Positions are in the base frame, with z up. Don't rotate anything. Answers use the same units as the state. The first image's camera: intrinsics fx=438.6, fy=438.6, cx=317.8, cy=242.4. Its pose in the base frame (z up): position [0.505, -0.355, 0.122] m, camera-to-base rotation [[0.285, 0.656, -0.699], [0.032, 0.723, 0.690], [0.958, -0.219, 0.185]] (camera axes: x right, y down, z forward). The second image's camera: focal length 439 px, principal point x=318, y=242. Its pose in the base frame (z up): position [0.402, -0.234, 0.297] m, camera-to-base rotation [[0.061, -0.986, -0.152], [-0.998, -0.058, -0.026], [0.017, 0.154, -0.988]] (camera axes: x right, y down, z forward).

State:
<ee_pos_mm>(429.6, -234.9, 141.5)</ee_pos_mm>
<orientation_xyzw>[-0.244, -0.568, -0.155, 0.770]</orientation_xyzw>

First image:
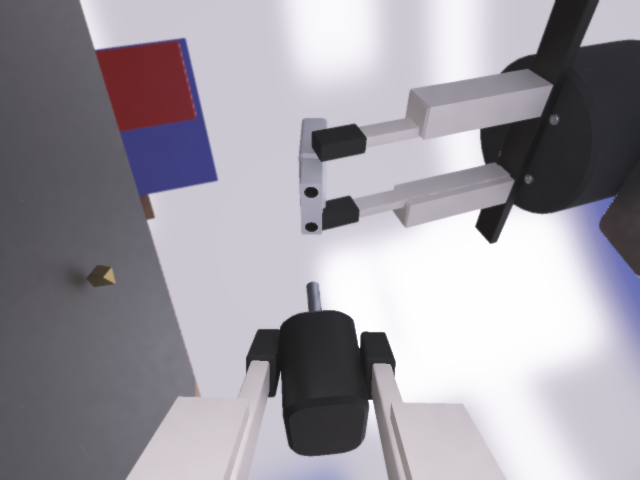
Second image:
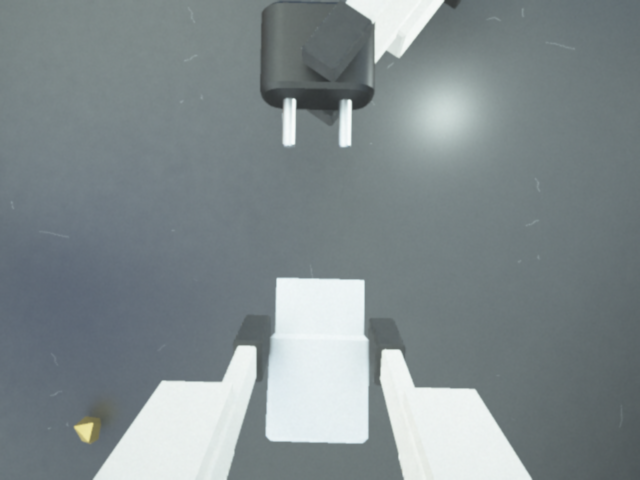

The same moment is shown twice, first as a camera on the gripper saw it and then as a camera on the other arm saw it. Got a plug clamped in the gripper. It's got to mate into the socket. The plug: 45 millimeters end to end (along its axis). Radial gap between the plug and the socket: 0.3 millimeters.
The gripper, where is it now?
(429.6, -234.9, 141.5)
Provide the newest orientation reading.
[-0.244, -0.568, -0.155, 0.770]
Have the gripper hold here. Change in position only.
(0.0, 0.0, 0.0)
